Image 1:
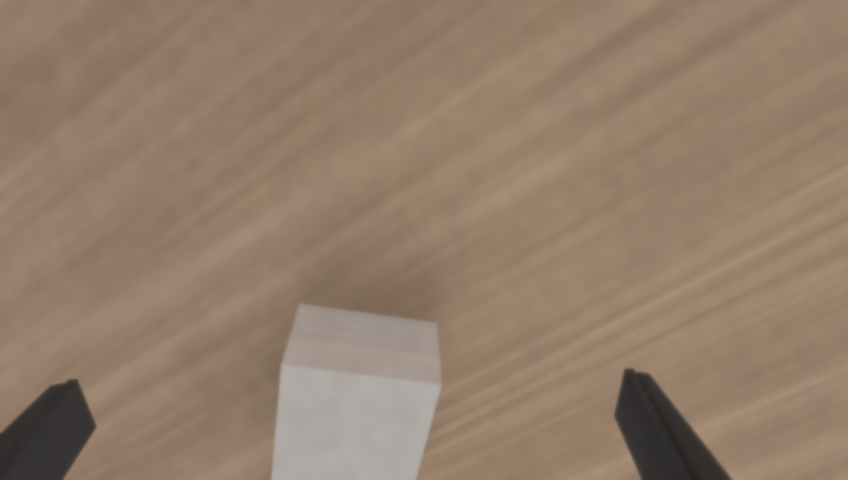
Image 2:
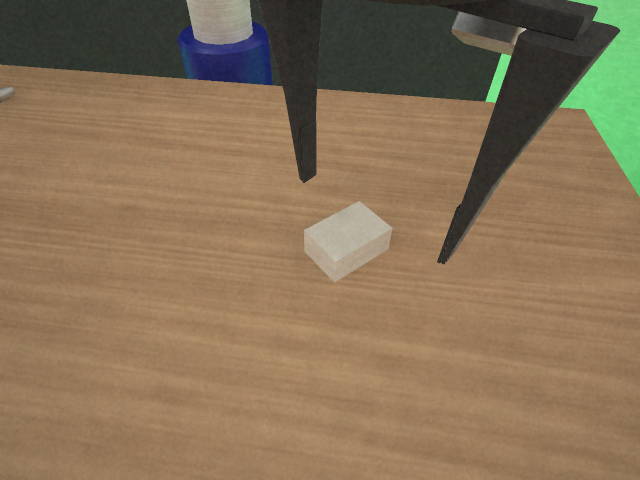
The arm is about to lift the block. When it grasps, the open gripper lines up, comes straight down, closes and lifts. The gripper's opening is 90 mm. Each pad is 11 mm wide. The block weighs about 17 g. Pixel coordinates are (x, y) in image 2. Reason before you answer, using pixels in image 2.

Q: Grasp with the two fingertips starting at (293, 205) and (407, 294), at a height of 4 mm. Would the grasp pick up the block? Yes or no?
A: Way in: clear.
The fingers overlap it by 13 mm from their tips.
Width at the pads: 27 mm
Once gripped, the pads press on it about 5° from head-on.
Weight: about 17 g
Center of mass: (347, 240), 1 mm horizontally from the middle of where it's gripped
The pads can hold that.
Answer: Yes
